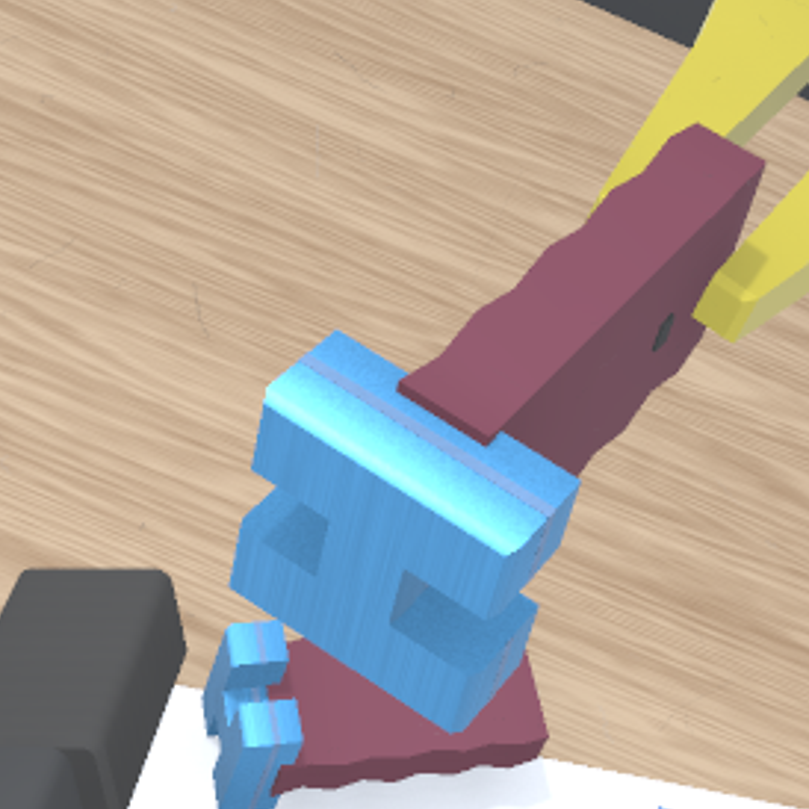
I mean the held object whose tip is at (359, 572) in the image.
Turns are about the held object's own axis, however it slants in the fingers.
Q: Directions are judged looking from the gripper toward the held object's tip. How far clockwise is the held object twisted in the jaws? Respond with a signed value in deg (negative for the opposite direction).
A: +6

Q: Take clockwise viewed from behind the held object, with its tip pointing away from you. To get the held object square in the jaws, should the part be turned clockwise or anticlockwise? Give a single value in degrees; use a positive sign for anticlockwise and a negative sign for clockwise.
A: +6

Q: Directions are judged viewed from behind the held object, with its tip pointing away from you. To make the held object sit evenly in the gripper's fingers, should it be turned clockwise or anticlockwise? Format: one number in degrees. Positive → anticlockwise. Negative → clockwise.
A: +6
